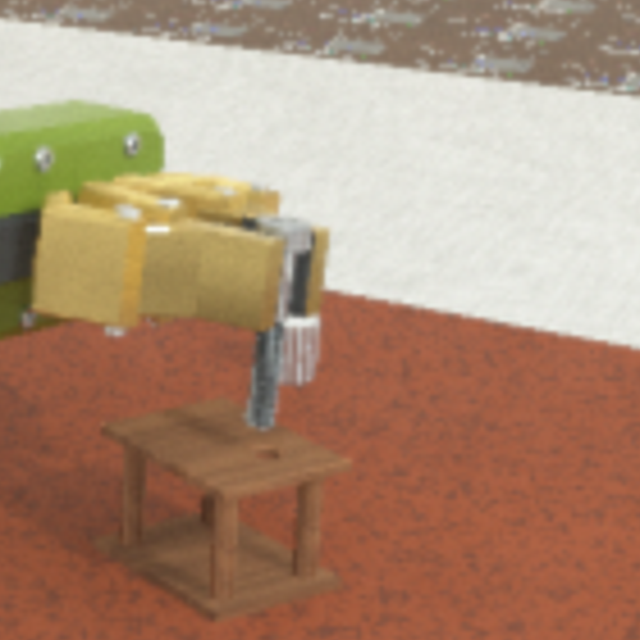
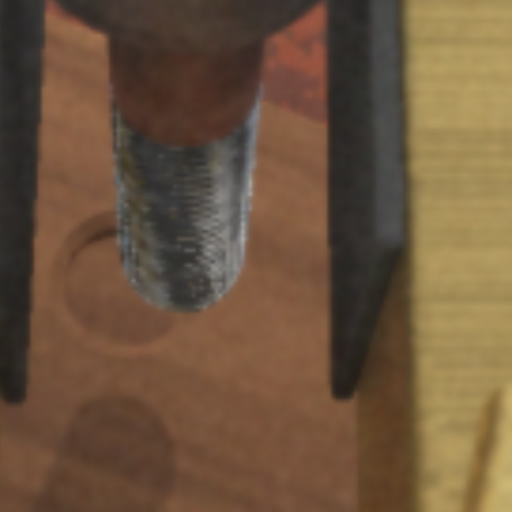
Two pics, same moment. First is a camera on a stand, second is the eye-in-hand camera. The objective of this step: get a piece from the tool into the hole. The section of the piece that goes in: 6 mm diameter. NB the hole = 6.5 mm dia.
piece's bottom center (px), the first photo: [259, 424]
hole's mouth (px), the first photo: [264, 451]
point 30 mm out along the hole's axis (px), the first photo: [273, 315]
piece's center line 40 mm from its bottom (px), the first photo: [282, 235]
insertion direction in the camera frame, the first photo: [-0.01, 0.95, 0.32]
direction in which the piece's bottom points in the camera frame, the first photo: [-0.08, 0.97, 0.22]
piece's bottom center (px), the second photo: [182, 255]
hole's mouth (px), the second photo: [128, 281]
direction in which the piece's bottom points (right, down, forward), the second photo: [-0.13, 0.43, 0.89]
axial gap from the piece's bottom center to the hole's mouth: 6 mm
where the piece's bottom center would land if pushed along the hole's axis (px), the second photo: [166, 294]
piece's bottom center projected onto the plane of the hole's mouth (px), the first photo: [257, 453]
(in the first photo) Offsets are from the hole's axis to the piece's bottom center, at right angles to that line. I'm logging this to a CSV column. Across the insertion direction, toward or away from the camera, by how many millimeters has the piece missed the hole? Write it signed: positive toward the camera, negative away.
1
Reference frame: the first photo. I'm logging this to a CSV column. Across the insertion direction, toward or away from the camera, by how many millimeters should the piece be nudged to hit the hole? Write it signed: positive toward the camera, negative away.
-1
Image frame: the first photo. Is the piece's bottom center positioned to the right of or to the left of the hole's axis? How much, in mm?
left, 1 mm
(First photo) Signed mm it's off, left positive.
1 mm
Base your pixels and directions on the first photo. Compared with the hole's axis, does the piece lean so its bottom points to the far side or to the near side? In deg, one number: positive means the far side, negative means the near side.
-6
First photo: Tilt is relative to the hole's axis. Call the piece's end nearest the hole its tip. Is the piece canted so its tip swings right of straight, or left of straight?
Left
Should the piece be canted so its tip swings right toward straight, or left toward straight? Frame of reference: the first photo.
Right
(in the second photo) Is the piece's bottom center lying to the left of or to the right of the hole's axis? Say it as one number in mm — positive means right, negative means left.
2
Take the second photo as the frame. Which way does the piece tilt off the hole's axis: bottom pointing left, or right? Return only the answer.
right
